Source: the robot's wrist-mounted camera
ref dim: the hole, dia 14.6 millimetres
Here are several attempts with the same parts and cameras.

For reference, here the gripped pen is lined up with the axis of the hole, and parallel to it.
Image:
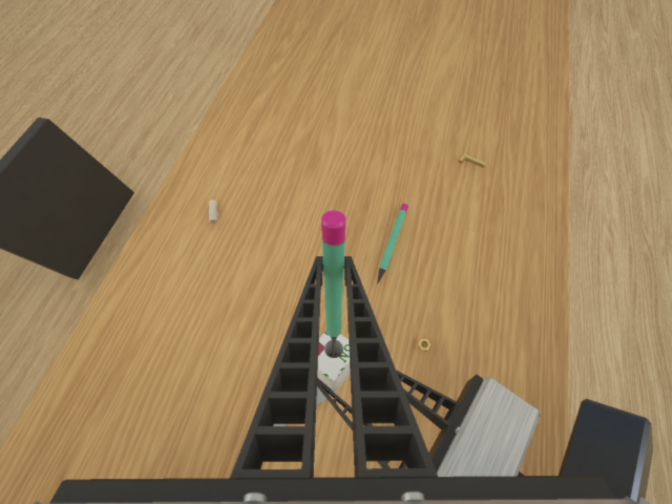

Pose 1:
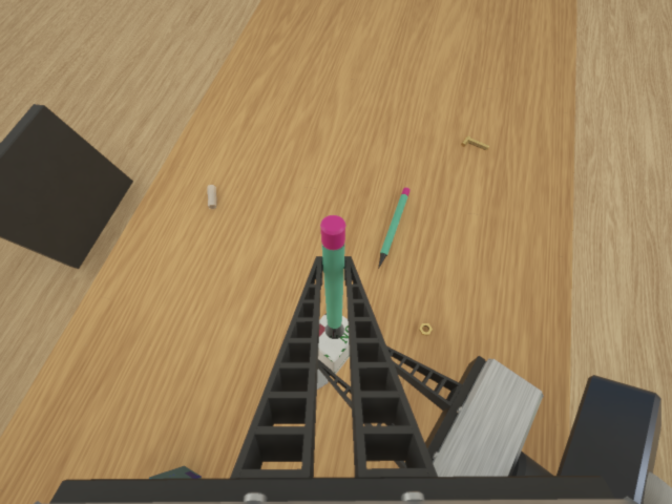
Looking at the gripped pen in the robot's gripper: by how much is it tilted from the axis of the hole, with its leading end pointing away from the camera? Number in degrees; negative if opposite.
3

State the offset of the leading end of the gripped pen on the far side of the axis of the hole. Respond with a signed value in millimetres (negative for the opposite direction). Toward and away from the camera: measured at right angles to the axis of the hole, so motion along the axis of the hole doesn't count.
-1.6

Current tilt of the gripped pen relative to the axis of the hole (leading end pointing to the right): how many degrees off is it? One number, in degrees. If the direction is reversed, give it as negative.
0

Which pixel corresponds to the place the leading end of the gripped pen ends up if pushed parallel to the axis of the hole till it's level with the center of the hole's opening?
(334, 332)

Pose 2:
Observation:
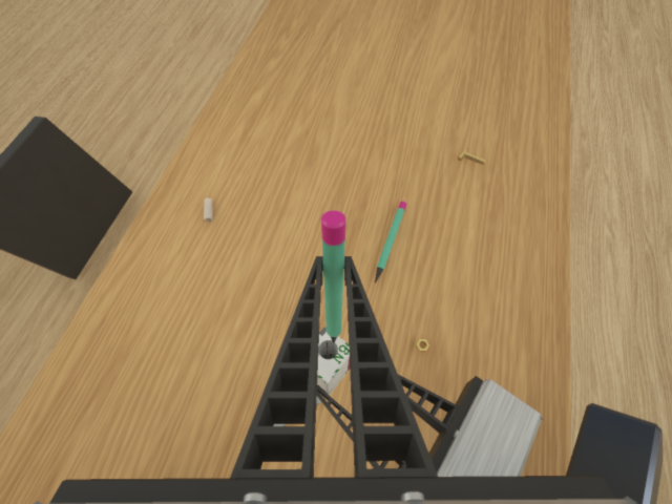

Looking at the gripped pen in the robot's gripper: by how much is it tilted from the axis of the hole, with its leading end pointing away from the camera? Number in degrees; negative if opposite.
0

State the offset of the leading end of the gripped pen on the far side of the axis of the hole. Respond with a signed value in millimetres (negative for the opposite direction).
3.5

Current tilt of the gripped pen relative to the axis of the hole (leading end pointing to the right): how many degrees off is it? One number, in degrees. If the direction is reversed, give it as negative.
0

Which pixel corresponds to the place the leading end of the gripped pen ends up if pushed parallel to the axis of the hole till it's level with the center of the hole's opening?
(333, 344)

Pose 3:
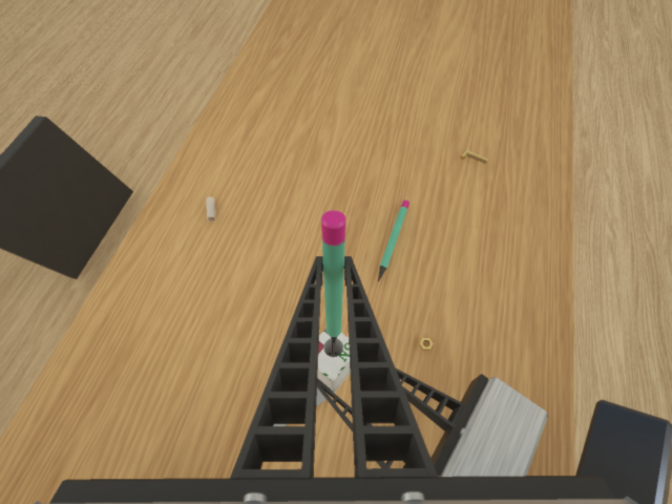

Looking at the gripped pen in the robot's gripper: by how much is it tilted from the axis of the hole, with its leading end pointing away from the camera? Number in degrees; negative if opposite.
0

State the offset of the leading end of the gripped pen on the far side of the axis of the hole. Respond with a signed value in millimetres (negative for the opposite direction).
2.5

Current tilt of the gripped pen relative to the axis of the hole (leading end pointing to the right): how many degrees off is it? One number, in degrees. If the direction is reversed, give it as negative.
0

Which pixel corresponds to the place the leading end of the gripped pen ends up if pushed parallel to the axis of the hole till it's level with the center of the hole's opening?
(333, 344)

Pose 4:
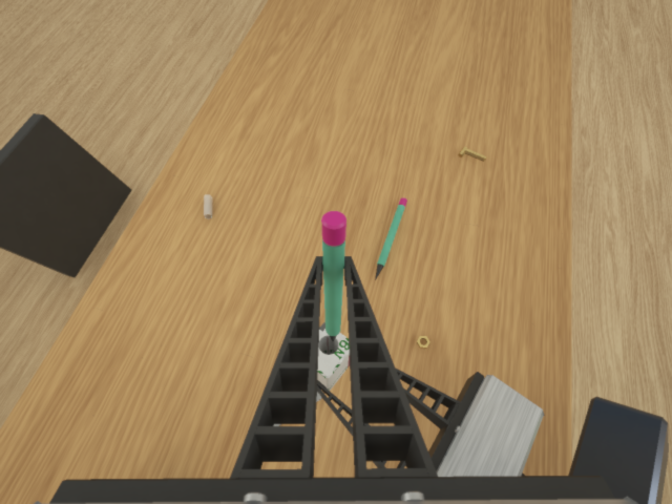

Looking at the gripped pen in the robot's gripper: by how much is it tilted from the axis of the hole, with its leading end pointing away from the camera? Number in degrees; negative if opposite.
0

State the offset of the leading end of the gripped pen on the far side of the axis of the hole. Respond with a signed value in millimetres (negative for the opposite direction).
2.6

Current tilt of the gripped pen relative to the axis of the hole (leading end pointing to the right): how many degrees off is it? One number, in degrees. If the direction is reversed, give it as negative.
0

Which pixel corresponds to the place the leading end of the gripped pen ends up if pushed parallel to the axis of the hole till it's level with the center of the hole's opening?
(333, 341)

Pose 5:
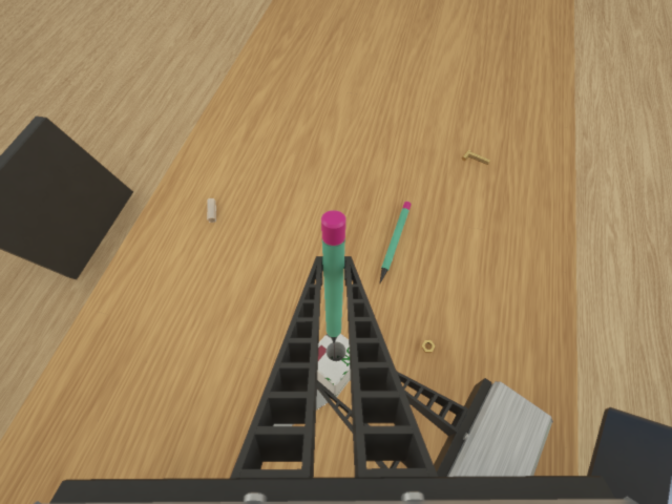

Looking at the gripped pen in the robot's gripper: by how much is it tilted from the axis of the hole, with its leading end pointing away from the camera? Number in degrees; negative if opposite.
0

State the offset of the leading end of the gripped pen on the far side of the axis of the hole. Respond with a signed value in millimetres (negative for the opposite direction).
5.6

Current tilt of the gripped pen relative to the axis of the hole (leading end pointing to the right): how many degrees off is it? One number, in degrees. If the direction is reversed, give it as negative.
0

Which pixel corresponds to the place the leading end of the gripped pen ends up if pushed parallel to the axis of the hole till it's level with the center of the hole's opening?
(333, 343)

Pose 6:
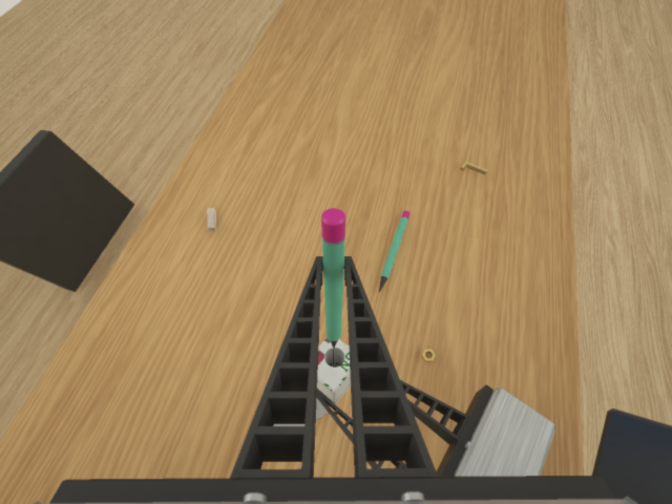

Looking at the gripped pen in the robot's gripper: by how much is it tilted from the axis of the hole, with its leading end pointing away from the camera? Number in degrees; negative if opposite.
0

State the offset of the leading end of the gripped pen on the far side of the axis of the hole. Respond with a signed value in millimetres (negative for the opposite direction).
5.9

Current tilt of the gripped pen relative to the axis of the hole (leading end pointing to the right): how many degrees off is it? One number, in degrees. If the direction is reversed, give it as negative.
0

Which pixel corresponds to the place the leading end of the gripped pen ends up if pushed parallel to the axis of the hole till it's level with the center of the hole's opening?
(333, 349)

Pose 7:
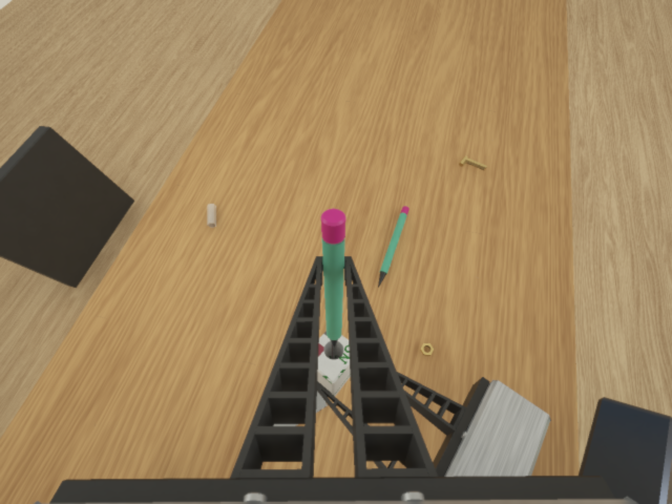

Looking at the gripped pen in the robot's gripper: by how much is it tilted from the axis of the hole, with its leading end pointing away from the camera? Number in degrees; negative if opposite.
0

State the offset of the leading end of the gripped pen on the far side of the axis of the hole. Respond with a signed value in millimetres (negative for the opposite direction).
1.3

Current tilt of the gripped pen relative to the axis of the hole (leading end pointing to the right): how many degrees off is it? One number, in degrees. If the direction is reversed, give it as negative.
0

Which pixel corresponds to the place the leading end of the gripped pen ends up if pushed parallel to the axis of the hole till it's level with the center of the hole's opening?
(334, 348)
